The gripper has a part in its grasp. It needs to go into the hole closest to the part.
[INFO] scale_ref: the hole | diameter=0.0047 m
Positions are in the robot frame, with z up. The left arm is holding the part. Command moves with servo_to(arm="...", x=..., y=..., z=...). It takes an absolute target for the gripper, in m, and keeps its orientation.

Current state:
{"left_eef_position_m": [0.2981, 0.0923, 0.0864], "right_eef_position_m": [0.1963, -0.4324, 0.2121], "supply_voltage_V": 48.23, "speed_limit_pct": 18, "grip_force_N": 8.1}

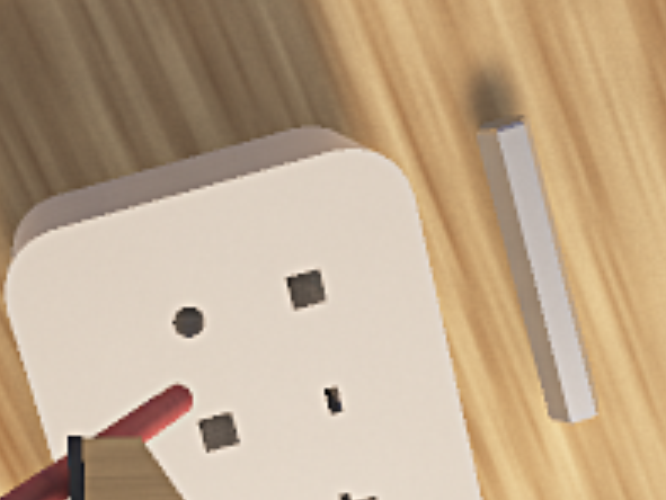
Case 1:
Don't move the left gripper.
servo_to(arm="left", x=0.2981, y=0.0923, z=0.0864)
